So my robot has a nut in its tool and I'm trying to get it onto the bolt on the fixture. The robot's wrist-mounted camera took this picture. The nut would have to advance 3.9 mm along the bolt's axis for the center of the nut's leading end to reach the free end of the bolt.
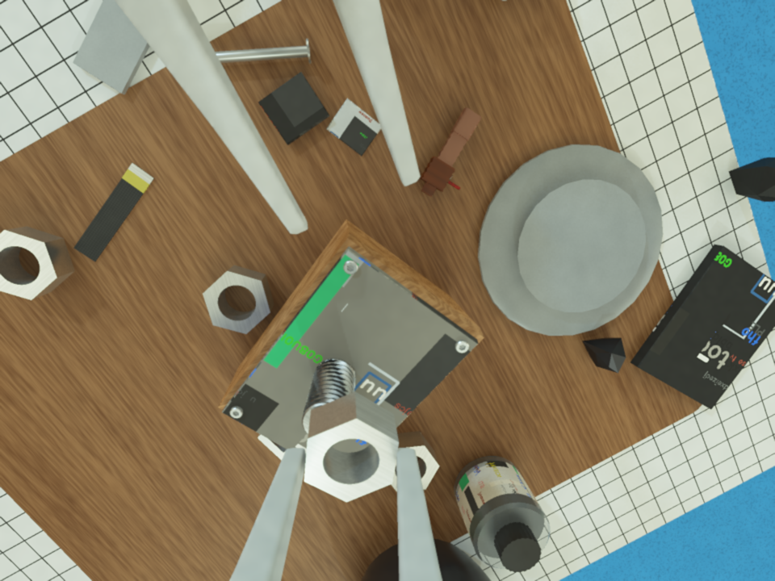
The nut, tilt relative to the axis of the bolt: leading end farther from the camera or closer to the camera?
Farther
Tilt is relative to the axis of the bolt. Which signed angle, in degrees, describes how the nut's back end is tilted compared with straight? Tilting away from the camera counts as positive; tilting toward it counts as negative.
-3°
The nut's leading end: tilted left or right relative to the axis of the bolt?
Left
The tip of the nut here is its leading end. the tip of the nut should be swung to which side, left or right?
right
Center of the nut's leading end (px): (350, 431)
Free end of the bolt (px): (325, 423)
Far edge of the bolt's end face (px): (323, 441)
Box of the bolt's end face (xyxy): [303, 404, 348, 441]
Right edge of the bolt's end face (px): (348, 426)
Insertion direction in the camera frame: [0.00, -0.39, 0.92]
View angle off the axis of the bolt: 40°
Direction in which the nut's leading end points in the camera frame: [-0.09, -0.35, 0.93]
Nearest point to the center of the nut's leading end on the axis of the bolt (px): (324, 430)
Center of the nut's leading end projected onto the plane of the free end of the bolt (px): (351, 424)
